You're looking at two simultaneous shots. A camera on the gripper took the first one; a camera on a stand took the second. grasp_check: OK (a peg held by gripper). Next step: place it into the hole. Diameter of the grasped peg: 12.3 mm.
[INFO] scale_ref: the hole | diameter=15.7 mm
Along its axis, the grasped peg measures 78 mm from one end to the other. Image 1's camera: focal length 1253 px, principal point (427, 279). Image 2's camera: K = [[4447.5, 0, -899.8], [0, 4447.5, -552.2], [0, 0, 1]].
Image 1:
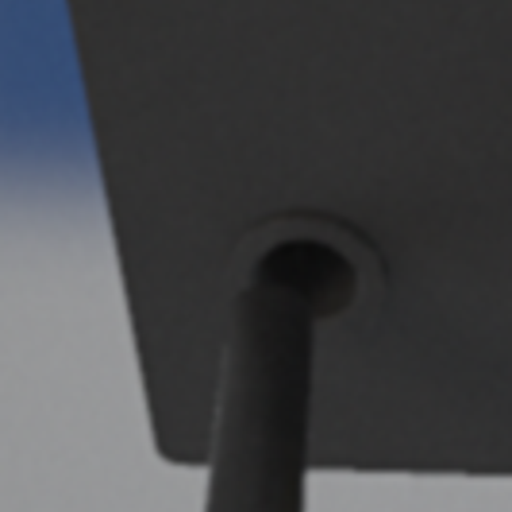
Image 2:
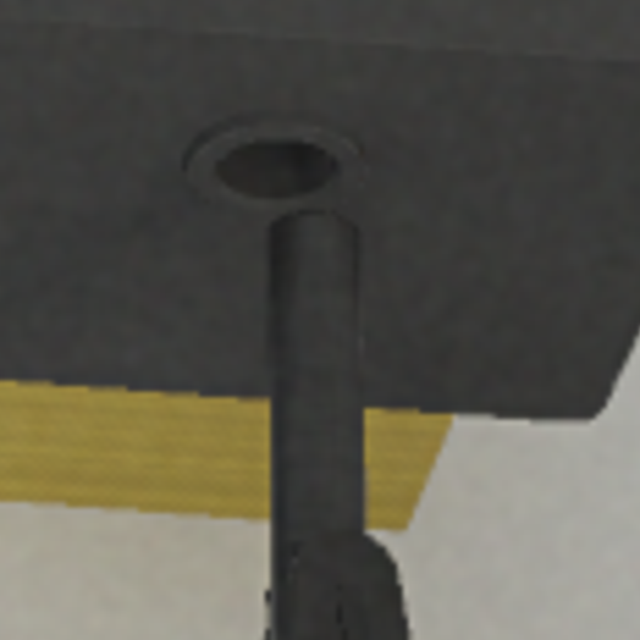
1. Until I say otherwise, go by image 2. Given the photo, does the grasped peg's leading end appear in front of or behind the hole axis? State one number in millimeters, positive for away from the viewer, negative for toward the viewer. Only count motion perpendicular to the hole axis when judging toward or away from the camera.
-2.6
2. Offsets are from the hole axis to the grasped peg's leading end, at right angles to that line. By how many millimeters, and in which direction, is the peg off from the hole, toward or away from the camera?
2.6 mm toward the camera
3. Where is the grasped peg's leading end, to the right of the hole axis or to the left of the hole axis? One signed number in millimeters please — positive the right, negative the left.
4.3
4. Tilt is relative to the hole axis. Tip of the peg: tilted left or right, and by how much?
Right by 4°
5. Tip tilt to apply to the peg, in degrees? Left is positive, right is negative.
+4°
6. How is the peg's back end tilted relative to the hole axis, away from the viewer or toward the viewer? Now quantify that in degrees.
Away, 3°
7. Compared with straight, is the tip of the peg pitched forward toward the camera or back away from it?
The tip is pitched forward toward the camera.
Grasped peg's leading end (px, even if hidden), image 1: (271, 313)
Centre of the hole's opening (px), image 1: (306, 284)
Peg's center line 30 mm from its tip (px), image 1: (257, 481)
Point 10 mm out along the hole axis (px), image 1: (298, 328)
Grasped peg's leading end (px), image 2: (314, 229)
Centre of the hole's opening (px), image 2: (276, 174)
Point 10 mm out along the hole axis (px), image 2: (282, 236)
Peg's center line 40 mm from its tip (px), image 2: (317, 499)
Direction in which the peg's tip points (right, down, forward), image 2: [0.15, -0.78, 0.60]
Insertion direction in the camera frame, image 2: [0.09, -0.74, 0.67]
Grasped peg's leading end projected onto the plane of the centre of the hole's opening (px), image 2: (306, 162)
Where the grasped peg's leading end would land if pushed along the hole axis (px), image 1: (282, 265)
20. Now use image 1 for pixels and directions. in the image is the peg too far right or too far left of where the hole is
too far left
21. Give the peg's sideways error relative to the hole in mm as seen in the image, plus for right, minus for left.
-4.2 mm
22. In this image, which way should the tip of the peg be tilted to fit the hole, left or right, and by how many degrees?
Right, 5 degrees
